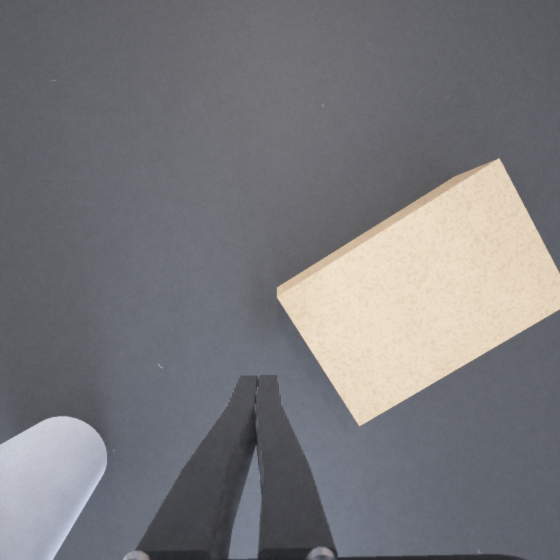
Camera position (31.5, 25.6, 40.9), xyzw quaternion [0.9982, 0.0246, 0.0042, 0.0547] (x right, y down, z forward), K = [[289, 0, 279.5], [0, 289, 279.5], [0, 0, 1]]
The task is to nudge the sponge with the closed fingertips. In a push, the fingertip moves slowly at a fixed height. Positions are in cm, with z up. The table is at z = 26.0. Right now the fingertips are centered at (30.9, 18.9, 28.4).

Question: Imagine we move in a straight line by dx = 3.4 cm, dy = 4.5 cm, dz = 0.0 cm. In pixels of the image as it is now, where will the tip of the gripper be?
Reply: (339, 301)

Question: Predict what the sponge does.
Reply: It slides, and turns clockwise by about 15° (seen from above).

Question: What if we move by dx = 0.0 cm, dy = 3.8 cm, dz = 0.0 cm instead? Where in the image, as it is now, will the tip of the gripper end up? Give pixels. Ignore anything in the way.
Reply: (262, 314)

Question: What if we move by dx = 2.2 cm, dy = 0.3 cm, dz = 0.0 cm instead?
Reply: (307, 390)
